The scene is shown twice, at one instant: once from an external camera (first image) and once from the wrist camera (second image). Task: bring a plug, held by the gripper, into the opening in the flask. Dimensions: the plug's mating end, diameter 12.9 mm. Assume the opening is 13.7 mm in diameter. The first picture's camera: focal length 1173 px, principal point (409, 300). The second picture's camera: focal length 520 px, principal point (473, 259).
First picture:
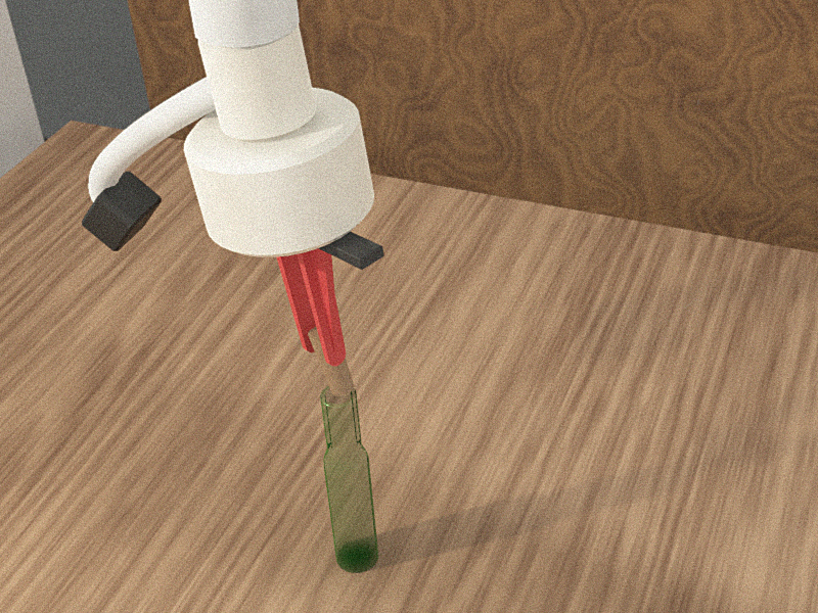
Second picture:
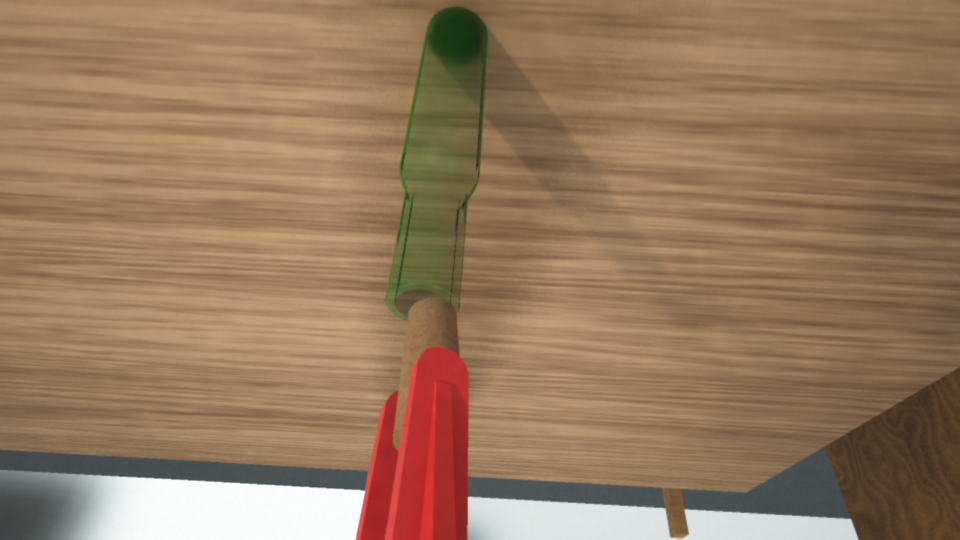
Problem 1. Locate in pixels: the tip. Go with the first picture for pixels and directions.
(343, 389)
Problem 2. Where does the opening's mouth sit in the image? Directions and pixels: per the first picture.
(338, 394)
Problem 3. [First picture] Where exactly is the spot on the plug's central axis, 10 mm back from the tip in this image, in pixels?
(336, 372)
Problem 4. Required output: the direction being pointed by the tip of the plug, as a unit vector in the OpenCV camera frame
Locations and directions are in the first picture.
[0.28, 0.86, 0.43]
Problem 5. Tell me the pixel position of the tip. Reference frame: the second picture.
(432, 316)
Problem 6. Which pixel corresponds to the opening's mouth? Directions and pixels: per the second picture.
(422, 305)
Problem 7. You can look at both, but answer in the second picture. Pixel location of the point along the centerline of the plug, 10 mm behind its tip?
(431, 345)
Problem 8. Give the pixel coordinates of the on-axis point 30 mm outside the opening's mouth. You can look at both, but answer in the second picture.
(406, 427)
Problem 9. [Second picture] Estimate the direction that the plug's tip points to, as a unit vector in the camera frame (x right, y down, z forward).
[-0.05, -0.58, 0.81]
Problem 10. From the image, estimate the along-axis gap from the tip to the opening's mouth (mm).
1.8
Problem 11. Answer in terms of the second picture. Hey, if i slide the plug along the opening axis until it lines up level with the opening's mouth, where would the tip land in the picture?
(433, 309)
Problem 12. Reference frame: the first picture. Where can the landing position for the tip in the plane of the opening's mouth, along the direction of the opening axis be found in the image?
(343, 391)
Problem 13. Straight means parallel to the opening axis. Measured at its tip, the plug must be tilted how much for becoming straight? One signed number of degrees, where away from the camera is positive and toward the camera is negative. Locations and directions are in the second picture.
-17°
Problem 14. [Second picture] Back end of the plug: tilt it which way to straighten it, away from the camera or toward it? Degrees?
Away from the camera, 17°
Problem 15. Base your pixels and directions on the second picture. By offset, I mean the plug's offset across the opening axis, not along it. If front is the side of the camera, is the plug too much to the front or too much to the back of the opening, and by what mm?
Too much to the back, 1.3 mm.
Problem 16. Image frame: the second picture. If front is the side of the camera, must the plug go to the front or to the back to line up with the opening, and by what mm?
To the front, 1.3 mm.
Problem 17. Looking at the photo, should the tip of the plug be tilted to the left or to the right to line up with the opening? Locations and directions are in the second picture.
To the right.
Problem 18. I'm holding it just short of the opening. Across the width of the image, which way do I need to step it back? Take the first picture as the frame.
To the left.
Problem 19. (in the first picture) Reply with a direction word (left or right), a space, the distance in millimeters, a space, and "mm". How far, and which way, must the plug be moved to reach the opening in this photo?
left 2.6 mm
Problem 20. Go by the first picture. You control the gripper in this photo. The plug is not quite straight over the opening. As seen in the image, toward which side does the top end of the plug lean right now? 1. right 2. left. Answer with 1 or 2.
2
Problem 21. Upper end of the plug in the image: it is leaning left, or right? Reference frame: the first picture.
left
